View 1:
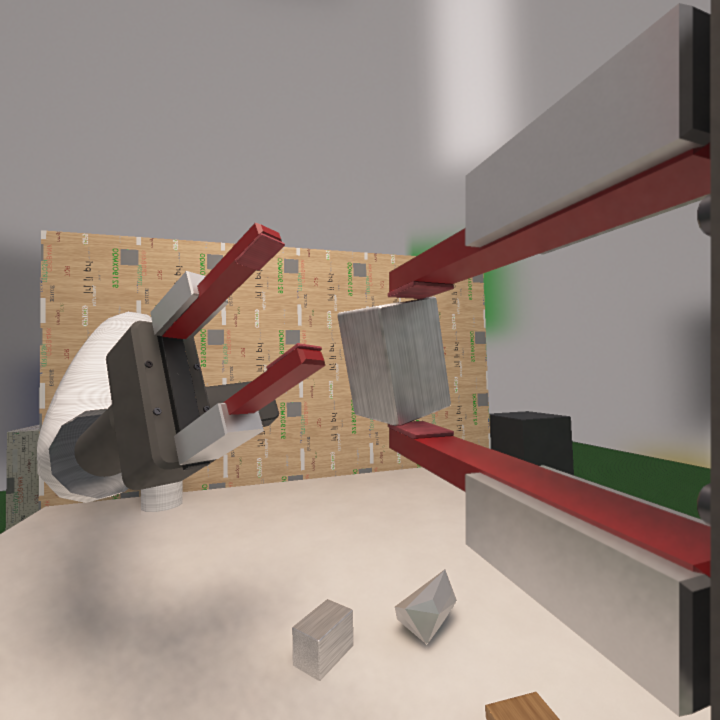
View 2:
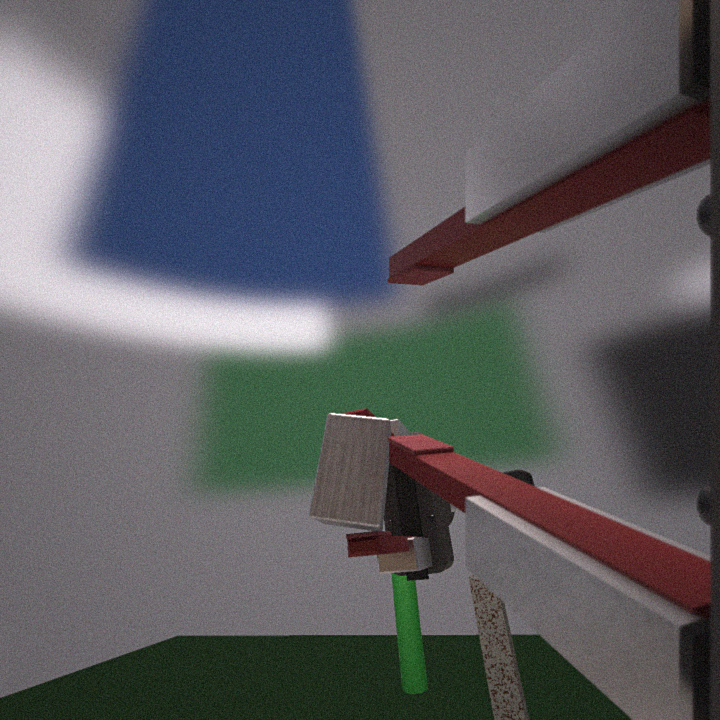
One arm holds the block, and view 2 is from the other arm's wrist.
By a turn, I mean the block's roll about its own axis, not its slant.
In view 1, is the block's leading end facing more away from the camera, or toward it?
Away
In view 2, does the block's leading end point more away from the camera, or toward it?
Toward
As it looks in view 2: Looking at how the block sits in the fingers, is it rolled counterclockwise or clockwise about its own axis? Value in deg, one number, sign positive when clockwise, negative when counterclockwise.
12.3
